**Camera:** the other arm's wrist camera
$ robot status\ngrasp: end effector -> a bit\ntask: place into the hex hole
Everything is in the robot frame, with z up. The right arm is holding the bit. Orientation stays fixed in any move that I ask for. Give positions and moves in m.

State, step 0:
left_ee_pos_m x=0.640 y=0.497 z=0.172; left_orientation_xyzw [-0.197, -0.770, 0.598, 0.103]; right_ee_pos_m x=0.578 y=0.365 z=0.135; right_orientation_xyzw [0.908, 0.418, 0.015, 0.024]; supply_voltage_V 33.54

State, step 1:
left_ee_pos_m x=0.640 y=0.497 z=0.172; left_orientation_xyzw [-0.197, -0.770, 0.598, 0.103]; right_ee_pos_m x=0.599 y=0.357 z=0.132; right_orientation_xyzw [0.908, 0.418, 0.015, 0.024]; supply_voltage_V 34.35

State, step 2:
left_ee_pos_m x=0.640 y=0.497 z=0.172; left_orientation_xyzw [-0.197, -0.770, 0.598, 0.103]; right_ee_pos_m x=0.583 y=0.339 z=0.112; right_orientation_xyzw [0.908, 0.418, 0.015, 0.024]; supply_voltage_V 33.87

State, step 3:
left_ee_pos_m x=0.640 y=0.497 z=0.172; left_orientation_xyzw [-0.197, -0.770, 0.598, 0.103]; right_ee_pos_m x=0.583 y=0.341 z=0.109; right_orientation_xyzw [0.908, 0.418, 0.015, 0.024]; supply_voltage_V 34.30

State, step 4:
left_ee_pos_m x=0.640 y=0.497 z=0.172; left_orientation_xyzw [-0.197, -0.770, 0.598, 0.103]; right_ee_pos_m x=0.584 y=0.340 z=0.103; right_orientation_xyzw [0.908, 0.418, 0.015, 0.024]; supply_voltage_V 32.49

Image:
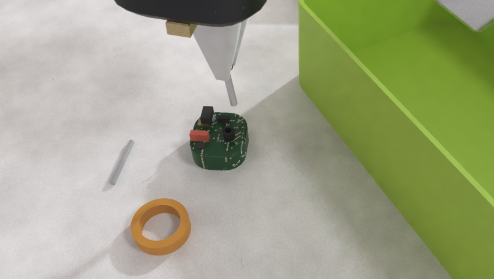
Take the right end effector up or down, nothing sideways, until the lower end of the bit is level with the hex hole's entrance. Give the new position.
x=0.584 y=0.340 z=0.082

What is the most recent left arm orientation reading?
[-0.197, -0.770, 0.598, 0.103]
